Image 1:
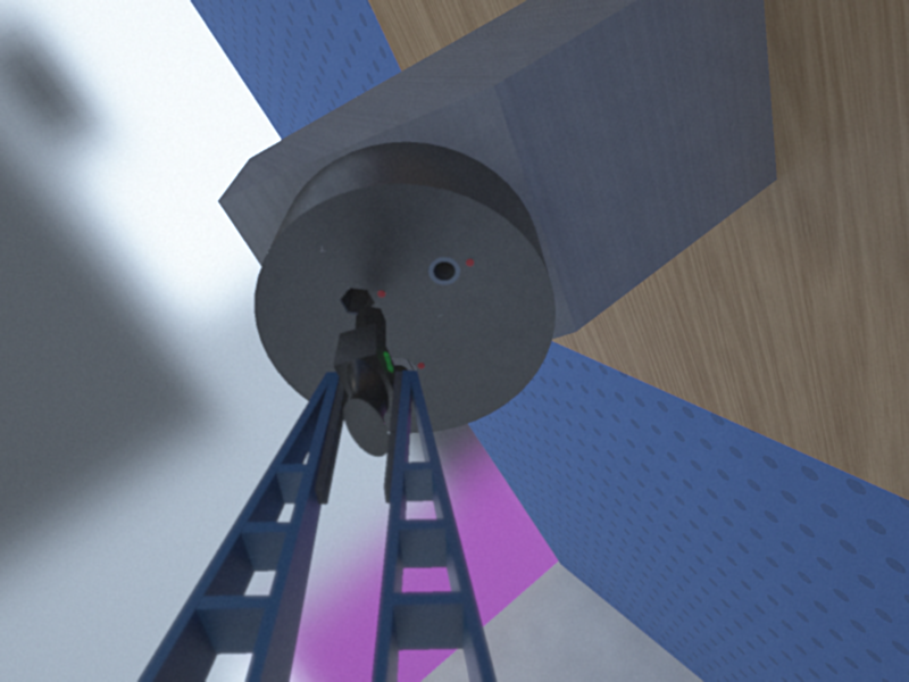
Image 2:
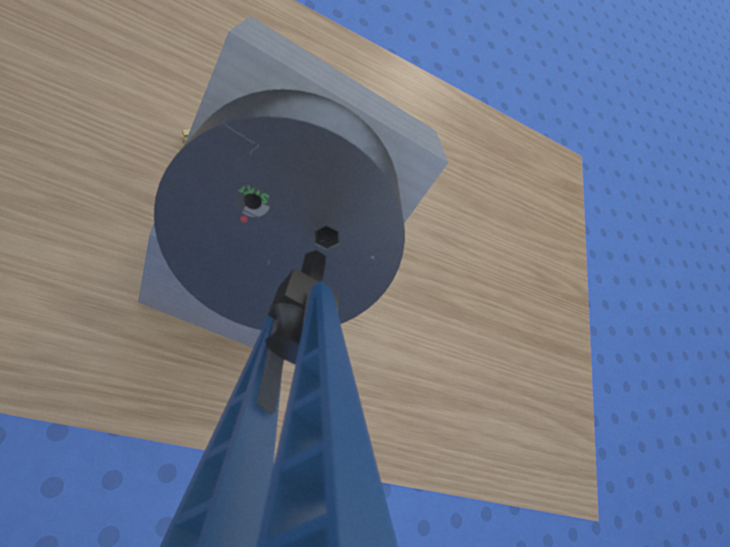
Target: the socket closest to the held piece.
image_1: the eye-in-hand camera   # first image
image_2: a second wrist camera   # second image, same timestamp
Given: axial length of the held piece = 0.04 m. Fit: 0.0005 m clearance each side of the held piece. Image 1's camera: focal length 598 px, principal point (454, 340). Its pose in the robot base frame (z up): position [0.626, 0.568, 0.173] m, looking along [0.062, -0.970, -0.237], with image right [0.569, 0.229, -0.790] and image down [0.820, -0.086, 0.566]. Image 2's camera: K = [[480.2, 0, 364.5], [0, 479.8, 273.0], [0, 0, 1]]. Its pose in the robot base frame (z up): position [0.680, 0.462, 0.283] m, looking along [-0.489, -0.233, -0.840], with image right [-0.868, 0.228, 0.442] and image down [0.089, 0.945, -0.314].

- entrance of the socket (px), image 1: (357, 301)
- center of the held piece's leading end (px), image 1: (371, 317)
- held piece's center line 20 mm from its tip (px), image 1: (369, 366)
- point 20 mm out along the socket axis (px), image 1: (348, 348)
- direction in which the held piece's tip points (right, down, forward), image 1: [-0.09, -0.58, 0.81]
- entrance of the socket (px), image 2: (326, 238)
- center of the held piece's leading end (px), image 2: (315, 259)
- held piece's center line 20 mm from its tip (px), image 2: (306, 301)
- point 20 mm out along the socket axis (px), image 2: (322, 273)
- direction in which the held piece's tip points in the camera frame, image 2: [0.05, -0.62, 0.79]
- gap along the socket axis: 7.9 mm
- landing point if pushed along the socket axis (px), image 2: (317, 245)
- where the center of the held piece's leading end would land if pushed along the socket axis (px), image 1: (373, 300)
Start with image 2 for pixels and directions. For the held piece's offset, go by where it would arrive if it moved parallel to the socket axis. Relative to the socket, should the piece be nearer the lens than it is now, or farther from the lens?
Nearer
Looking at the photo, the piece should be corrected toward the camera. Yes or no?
Yes
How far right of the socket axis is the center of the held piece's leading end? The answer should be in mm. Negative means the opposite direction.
-2.6
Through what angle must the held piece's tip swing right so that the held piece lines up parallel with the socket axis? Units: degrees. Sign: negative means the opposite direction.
-2.6
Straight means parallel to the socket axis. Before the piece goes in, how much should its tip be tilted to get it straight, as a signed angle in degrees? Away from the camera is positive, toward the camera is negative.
+3.6°
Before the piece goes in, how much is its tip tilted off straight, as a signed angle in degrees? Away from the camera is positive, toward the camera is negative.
-3.6°
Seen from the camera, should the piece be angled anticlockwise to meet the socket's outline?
Yes
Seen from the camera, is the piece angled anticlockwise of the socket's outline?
No
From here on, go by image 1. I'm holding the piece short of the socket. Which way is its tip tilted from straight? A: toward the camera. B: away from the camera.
B
